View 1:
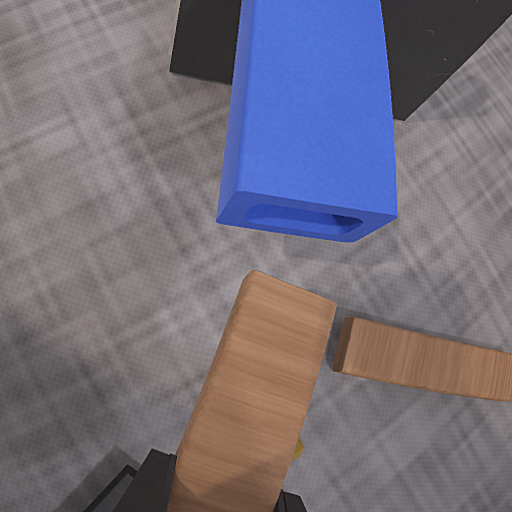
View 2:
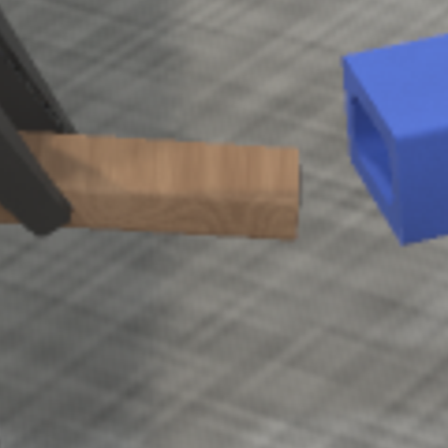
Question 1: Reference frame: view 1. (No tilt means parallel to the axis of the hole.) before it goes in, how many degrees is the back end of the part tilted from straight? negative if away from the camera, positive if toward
+14°
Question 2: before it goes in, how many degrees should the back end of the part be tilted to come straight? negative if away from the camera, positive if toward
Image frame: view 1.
-14°
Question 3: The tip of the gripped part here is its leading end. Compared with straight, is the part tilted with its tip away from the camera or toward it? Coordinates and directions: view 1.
It's tilted with its tip away from the camera.
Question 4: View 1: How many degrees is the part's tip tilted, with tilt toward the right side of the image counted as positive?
11°
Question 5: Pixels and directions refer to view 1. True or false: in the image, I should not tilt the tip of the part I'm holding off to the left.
False
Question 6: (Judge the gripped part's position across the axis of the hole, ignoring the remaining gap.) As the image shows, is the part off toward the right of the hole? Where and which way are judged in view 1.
No
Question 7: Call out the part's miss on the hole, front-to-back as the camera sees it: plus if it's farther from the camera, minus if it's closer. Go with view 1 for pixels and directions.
+5 mm
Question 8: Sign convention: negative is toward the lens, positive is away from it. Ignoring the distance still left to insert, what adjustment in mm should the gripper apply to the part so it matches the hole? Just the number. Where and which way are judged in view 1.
-5
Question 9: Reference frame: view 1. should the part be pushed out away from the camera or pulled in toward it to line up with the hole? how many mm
pulled in toward the camera, 5 mm
